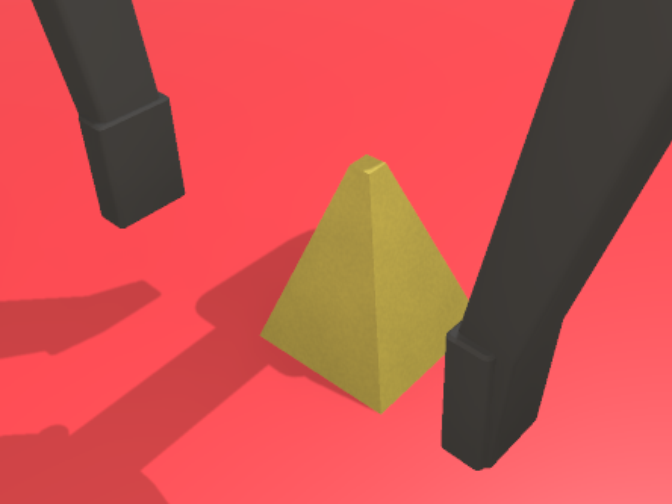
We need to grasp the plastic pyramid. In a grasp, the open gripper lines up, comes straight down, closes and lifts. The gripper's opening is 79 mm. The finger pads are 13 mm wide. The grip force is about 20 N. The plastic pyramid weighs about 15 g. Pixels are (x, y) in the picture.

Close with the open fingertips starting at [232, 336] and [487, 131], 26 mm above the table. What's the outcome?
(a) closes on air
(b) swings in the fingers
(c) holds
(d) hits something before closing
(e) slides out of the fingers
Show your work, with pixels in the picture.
Way in: clear.
The fingers overlap it by 14 mm from their tips.
Width at the pads: 13 mm
Once gripped, the pads press on it about 20° from head-on.
Weight: about 15 g
Center of mass: [370, 285], 0 mm horizontally from the middle of where it's gripped
The pads can hold that.
Answer: c
